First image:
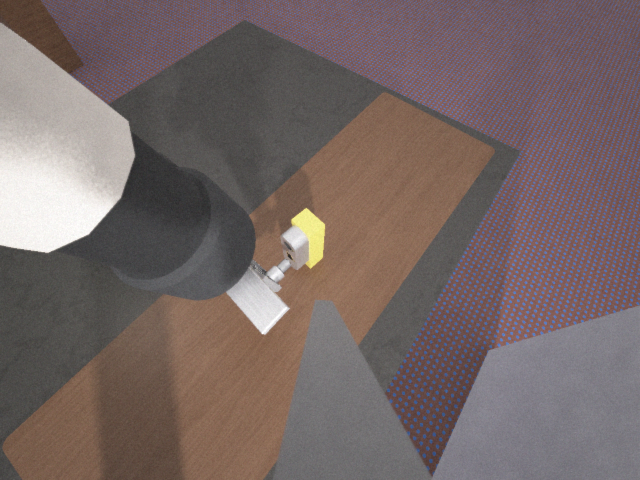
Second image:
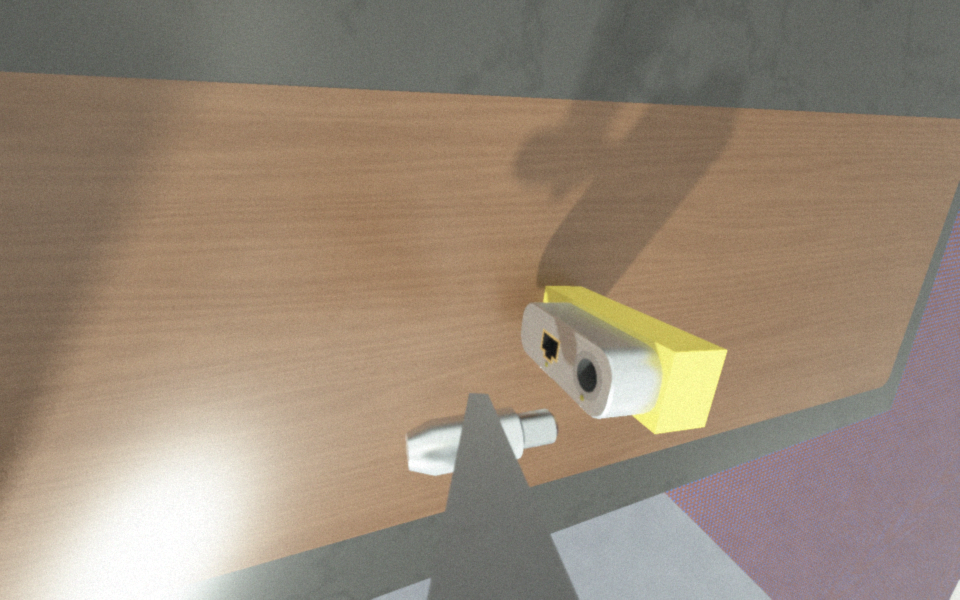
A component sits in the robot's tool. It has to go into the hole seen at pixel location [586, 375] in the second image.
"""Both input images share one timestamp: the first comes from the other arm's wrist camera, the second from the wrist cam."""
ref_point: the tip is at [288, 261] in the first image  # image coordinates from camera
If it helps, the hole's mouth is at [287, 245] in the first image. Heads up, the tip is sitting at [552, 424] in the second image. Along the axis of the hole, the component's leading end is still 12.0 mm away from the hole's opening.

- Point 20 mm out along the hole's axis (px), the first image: [273, 257]
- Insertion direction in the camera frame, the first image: [0.71, -0.61, 0.35]
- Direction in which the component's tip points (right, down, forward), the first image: [0.66, -0.65, 0.37]
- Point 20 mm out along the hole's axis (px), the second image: [532, 379]
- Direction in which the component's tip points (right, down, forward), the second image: [0.95, -0.06, 0.29]
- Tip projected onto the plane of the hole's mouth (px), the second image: [583, 421]
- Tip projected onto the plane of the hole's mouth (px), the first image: [297, 254]
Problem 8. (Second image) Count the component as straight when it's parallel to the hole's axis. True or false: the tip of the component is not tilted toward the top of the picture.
False
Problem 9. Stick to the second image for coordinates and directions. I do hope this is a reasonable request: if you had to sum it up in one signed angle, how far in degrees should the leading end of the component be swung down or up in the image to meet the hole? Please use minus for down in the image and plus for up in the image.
-3°
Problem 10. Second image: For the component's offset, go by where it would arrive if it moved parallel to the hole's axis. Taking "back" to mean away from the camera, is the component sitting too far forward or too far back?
too far back
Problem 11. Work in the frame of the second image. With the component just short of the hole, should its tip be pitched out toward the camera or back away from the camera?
Back away from the camera
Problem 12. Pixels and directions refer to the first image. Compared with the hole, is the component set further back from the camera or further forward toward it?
Further forward
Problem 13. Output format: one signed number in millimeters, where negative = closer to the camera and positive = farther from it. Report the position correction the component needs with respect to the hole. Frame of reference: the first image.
8.5
